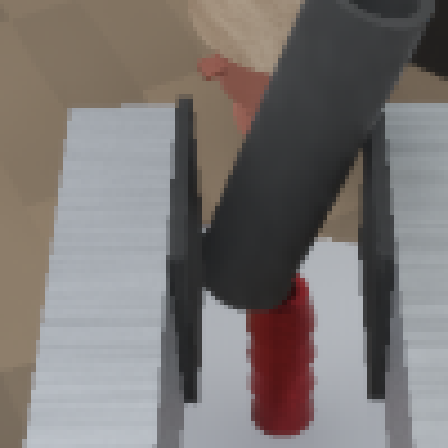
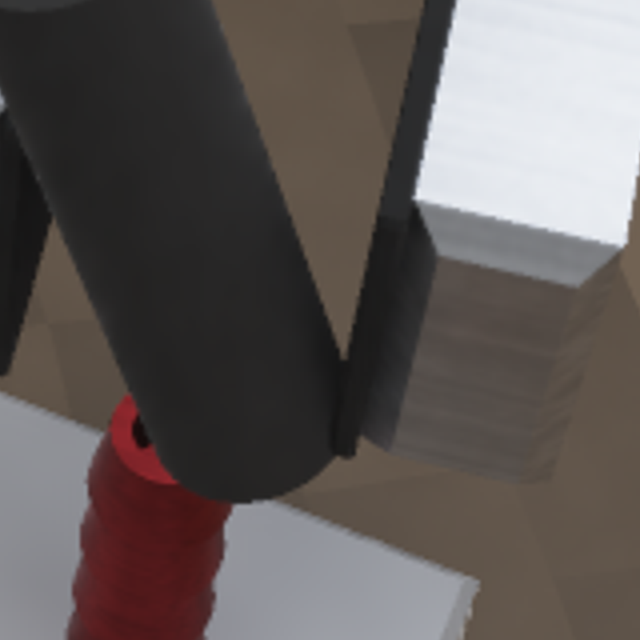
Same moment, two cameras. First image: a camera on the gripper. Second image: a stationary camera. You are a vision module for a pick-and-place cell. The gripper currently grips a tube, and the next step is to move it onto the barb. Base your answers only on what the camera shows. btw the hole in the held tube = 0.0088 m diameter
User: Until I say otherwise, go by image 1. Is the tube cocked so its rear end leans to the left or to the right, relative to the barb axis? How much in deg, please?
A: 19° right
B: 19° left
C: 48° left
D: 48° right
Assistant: A
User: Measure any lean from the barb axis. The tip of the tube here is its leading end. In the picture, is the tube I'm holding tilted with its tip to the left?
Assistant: Yes
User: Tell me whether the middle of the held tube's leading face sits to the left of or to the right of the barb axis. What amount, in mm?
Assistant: left, 4.4 mm
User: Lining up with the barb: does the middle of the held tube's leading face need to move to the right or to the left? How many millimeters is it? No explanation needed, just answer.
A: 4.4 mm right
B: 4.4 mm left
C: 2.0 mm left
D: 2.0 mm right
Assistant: A
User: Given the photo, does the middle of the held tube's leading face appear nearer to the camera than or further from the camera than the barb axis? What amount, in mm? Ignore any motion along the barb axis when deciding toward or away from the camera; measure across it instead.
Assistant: nearer, 0.1 mm
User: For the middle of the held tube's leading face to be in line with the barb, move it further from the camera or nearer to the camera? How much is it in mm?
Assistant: further, 0.1 mm
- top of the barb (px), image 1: (280, 290)
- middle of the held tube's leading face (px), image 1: (241, 273)
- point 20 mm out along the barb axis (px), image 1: (278, 169)
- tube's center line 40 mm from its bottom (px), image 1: (366, 7)
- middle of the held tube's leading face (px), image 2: (253, 417)
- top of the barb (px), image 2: (170, 431)
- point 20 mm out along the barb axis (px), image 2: (202, 232)
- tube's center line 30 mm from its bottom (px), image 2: (119, 81)
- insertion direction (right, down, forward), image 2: [-0.03, 0.62, 0.78]
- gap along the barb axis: 3.2 mm
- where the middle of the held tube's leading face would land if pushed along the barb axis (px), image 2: (247, 447)
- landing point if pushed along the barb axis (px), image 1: (242, 291)
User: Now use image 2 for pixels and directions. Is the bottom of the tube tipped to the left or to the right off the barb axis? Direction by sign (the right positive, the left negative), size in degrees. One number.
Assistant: 19
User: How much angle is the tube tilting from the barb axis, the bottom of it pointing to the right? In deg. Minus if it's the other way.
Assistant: 19
